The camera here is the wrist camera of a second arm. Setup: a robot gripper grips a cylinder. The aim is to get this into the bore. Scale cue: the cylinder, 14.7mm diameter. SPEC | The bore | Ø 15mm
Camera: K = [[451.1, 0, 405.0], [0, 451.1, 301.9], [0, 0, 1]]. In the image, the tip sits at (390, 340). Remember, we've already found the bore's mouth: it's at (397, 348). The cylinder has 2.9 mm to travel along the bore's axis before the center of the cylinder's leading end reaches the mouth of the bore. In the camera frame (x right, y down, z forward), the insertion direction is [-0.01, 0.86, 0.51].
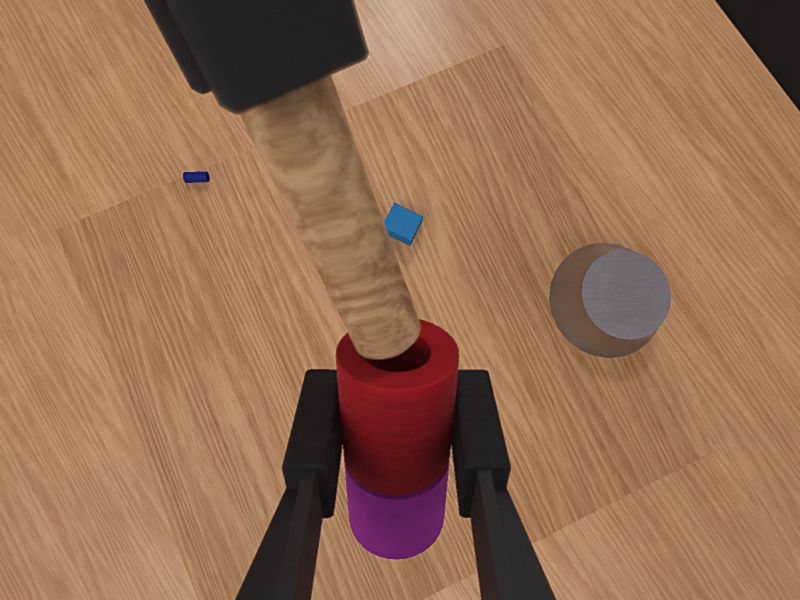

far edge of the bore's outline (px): (397, 329)
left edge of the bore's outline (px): (363, 348)
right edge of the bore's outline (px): (431, 348)
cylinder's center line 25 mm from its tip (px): (349, 243)
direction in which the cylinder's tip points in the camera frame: [0.28, 0.76, 0.59]
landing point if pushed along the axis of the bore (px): (390, 351)
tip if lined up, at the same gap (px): (397, 337)
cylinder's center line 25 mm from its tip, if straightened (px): (389, 231)
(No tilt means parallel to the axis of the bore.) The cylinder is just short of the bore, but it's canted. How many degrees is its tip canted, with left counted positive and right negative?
-17°
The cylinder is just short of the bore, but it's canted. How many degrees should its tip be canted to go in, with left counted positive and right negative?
+17°
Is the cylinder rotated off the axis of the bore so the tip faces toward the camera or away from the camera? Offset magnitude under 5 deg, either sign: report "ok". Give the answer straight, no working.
away
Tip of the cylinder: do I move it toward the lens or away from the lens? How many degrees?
Toward the lens, 7°
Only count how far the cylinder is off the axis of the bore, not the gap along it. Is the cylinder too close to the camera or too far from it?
Too close
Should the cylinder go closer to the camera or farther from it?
Farther
